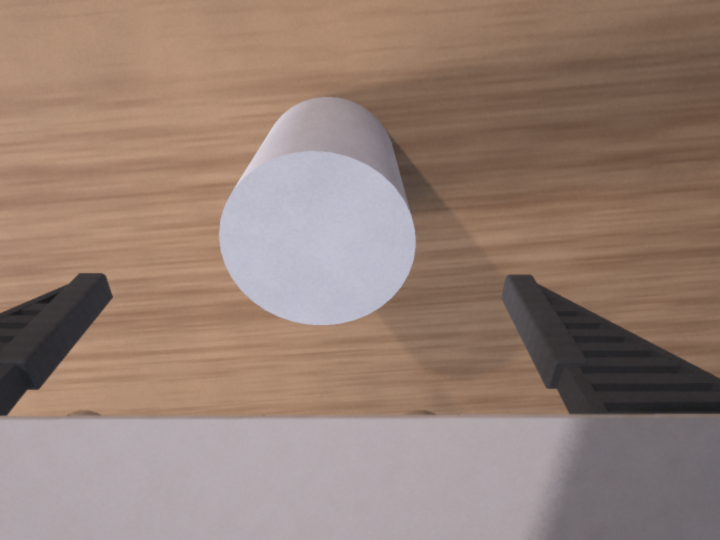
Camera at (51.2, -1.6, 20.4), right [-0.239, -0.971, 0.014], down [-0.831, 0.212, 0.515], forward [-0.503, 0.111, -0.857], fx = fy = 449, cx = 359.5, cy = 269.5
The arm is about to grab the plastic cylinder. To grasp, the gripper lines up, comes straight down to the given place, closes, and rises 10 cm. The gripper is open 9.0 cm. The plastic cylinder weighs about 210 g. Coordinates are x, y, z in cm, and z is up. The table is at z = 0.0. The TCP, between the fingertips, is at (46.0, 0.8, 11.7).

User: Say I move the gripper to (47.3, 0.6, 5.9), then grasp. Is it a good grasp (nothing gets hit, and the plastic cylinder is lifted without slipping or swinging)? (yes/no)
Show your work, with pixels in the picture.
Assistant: Open fingertips: (176, 153) and (453, 155)
Their height above the table: 5.9 cm
Way in: clear.
The fingers overlap it by 2.2 cm from their tips.
They meet a corner or a slope.
That's too steep for friction to hold.
Answer: no
